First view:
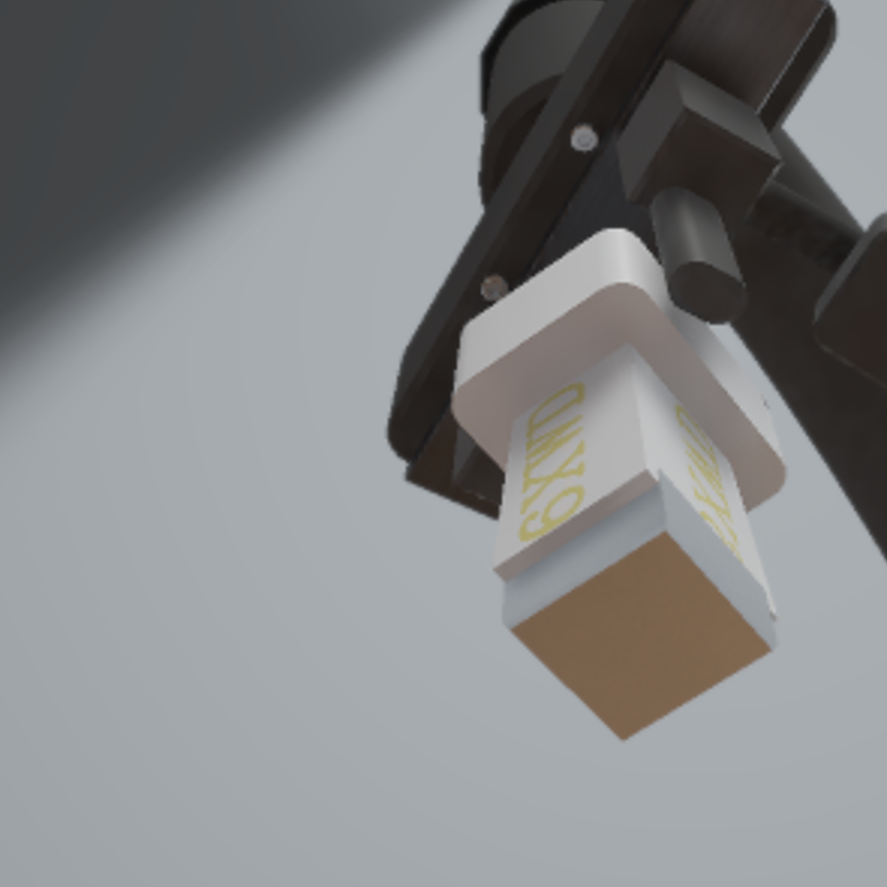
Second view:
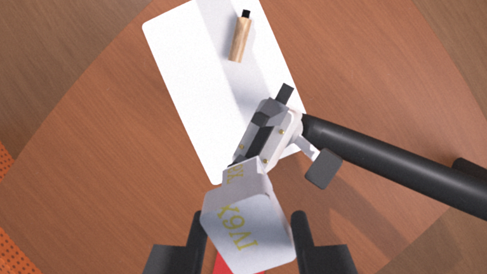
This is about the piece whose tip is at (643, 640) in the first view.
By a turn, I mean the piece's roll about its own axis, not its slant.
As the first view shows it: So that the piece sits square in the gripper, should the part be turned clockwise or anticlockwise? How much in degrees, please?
23° anticlockwise
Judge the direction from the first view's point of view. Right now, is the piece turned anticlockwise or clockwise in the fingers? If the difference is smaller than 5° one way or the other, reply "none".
Clockwise
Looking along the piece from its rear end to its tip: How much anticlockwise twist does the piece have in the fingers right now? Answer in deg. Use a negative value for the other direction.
23
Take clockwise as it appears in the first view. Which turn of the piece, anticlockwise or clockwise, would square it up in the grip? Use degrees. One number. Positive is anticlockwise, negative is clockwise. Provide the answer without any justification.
23
